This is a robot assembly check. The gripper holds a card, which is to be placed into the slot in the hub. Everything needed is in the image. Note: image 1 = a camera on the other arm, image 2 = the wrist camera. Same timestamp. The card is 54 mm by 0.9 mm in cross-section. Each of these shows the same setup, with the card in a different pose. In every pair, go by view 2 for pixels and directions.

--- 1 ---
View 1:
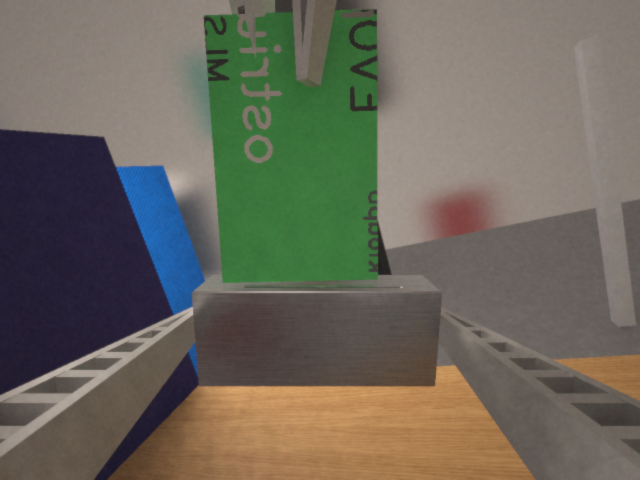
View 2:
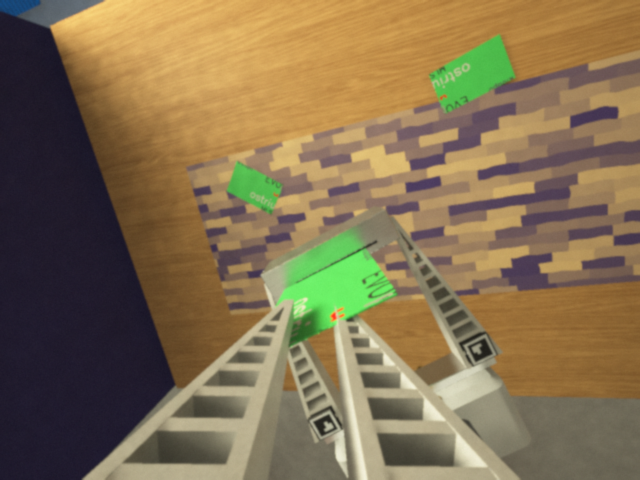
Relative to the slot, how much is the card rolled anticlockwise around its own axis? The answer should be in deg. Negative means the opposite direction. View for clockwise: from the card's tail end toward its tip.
-0.6

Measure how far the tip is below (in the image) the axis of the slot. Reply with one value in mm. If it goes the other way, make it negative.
3.7

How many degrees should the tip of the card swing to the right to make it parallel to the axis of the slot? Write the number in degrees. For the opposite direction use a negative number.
-2.7

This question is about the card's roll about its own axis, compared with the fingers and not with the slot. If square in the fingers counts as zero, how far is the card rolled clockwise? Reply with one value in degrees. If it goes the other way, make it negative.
-28.7

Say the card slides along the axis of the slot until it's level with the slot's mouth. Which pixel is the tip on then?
(324, 268)

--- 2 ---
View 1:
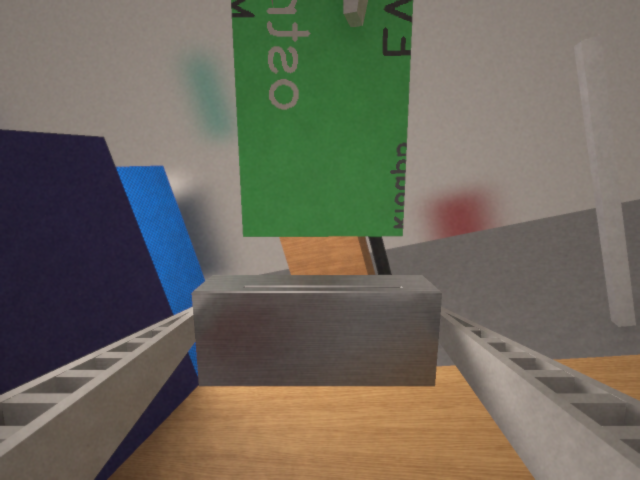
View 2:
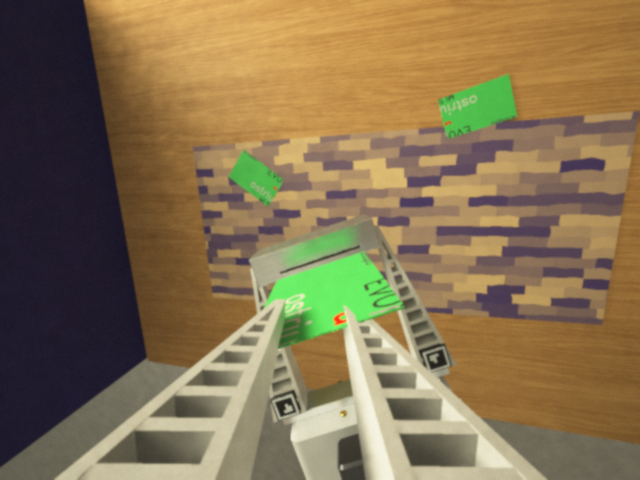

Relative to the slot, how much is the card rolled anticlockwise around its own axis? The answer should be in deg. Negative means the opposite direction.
0.0

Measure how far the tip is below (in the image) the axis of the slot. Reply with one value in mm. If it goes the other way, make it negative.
0.1

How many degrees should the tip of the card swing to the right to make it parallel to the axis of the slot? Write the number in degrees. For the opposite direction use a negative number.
-0.3

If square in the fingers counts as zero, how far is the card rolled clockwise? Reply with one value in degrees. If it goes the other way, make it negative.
-20.0

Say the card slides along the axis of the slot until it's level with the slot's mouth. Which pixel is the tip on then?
(320, 259)
